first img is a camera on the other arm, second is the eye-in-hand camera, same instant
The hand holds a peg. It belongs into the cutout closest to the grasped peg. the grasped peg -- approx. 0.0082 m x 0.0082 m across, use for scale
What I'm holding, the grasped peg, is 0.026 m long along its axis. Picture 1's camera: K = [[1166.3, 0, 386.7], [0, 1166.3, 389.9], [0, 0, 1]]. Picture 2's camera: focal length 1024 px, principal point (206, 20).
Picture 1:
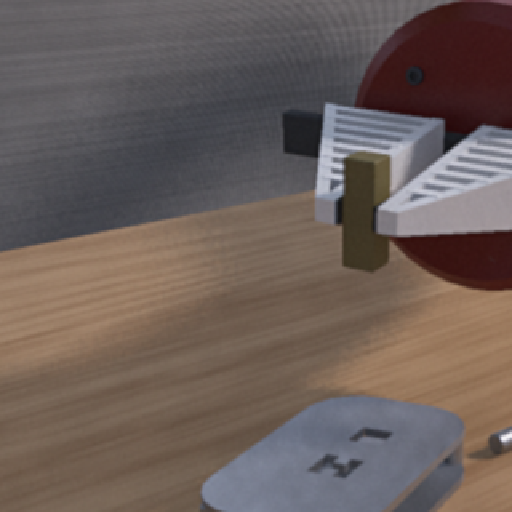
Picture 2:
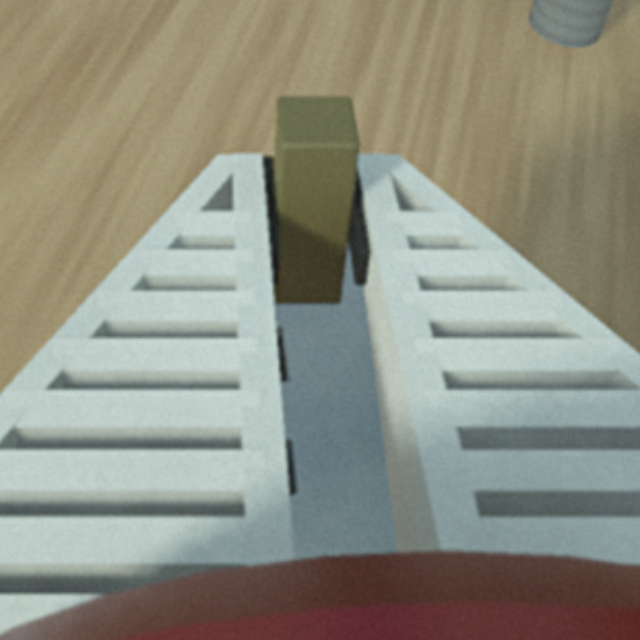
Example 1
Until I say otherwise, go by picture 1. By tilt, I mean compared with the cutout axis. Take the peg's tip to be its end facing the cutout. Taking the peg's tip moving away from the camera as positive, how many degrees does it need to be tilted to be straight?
-5°

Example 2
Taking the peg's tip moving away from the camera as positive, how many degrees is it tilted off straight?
5°

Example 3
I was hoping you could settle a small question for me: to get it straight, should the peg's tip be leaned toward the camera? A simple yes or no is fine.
Yes

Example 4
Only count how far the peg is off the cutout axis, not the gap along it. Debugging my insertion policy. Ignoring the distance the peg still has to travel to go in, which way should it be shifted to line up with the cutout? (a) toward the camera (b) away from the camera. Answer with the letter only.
b

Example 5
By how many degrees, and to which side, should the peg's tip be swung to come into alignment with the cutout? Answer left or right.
2 degrees, right
